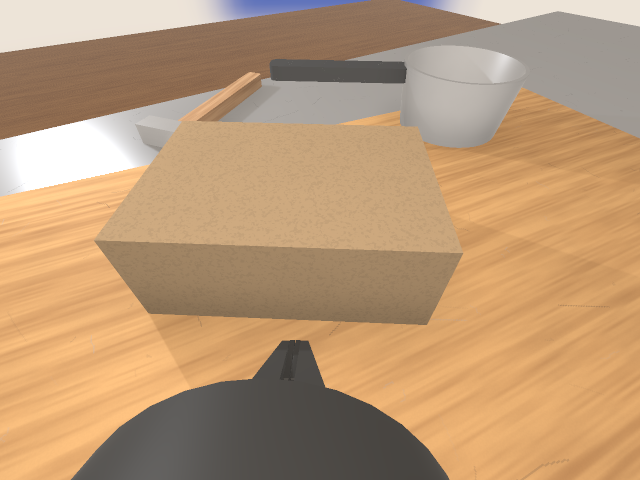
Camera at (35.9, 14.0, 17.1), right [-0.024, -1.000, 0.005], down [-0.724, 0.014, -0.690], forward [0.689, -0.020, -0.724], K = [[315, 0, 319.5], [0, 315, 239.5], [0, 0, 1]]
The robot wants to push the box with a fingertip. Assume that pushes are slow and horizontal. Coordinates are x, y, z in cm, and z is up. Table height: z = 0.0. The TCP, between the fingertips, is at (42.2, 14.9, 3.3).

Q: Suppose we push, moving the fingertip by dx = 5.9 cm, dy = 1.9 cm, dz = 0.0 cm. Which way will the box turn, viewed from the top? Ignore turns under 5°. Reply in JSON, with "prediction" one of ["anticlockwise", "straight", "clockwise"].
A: {"prediction": "clockwise"}

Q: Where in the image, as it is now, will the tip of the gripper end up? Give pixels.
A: (264, 253)

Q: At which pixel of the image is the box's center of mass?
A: (293, 213)

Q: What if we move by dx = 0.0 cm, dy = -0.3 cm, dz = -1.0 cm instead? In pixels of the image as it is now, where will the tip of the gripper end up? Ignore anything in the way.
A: (303, 359)

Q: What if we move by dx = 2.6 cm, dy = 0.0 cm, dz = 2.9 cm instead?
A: (293, 266)

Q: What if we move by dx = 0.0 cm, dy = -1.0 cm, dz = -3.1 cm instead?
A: (317, 376)
